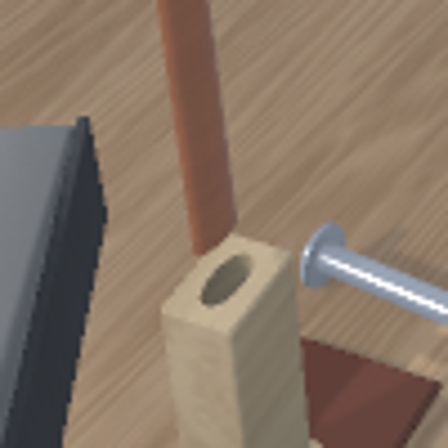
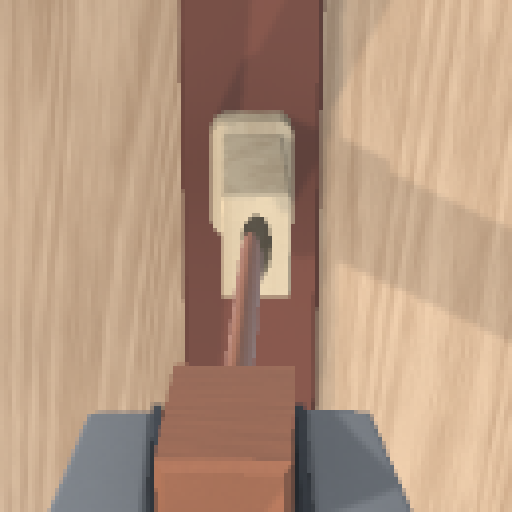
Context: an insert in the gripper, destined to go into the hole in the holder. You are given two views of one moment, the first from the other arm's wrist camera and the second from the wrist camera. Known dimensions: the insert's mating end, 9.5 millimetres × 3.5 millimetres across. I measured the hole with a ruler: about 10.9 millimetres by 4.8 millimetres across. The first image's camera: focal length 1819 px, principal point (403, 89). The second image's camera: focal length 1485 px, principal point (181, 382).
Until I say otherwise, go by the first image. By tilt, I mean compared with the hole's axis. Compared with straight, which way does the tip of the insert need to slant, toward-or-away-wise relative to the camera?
Away from the camera
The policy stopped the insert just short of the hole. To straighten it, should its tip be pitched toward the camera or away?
Its tip should be pitched away from the camera.
